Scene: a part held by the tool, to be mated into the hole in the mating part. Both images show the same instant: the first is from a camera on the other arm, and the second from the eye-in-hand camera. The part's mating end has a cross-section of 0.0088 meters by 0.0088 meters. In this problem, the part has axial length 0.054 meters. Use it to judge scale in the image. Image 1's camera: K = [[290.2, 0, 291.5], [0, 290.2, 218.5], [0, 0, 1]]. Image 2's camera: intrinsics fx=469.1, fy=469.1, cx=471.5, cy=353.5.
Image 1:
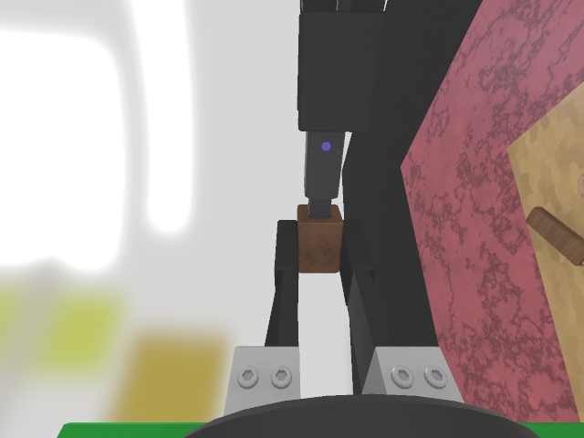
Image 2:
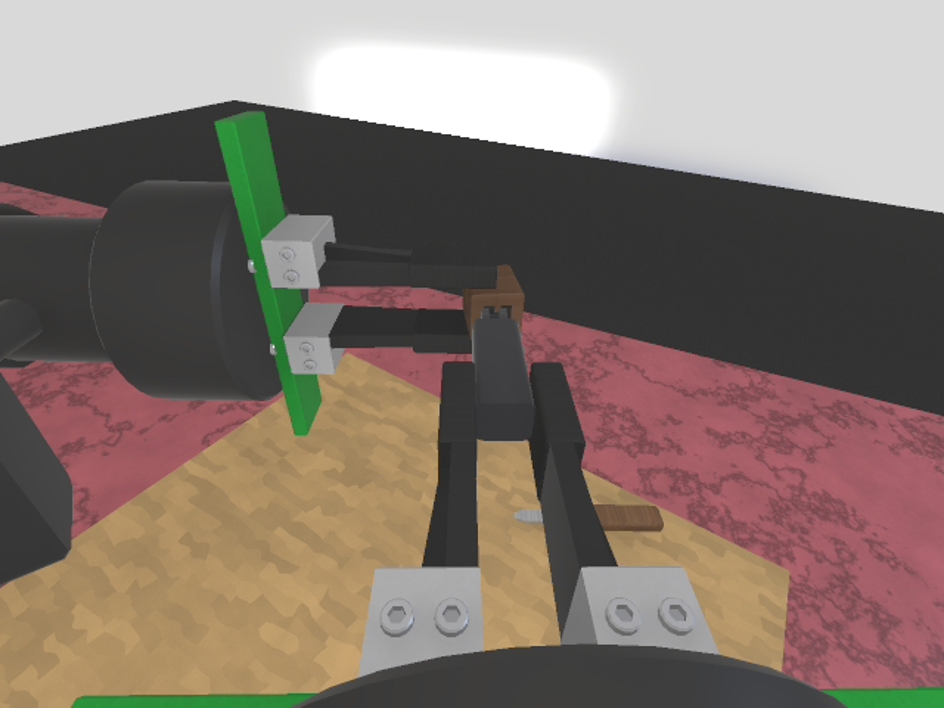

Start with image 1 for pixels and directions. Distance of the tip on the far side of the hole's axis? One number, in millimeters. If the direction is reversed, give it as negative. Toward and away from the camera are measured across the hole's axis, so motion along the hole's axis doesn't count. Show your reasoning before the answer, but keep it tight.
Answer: Image 1: tip at [318, 213], hole at [319, 213]
Image 2: tip at [493, 318], hole at [497, 318]
Let g be the gap along the axis, d the offset away from image 1's camera, and s the offset to the right in image 1
s ≈ -0.3 mm
In image 1 it looks -0.1 mm out along the axis: 0.9 g + 0.43 d = -0.1
In image 2 it looks -1.3 mm across the axis (right is positive): 0.9 d - 0.44 s = -1.3
Solving: g = 0.6 mm, d = -1.6 mm
Final answer: -1.6

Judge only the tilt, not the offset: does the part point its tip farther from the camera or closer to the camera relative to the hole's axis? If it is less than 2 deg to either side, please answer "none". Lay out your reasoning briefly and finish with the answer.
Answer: Tip at [318, 213]
30 mm back along its center line: [323, 146]
If it were straight, that would be at [321, 143]
The difference has a component of 2.1 px closer to the camera
At about 0.59 px/mm, that's 2.1 / 0.59 = 3.6 mm
Its back end leans asin(3.6 / 30) = 7° that way, so its tip points farther from the camera
Final answer: farther

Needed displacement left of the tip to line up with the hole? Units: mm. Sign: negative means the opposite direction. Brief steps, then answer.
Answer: Tip at [318, 213], hole at [319, 213]
Gap along the axis ≈ 0.7 mm
Pushed straight in, it lands at [318, 214]
Its miss has a component of 0.6 px left
Scale that way ≈ 2.29 px/mm
Offset = 0.6 / 2.29 = 0.3 mm
Final answer: -0.3
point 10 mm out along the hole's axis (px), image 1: [320, 191]
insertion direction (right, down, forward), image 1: [0.00, 0.89, 0.45]
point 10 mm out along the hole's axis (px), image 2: [502, 332]
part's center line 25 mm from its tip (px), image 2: [497, 358]
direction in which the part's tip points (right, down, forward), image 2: [-0.02, -0.57, 0.82]
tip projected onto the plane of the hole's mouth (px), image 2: [492, 317]

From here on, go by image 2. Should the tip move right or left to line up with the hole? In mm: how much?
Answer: 1.3 mm right

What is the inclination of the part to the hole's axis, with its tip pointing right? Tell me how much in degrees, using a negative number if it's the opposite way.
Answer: 7
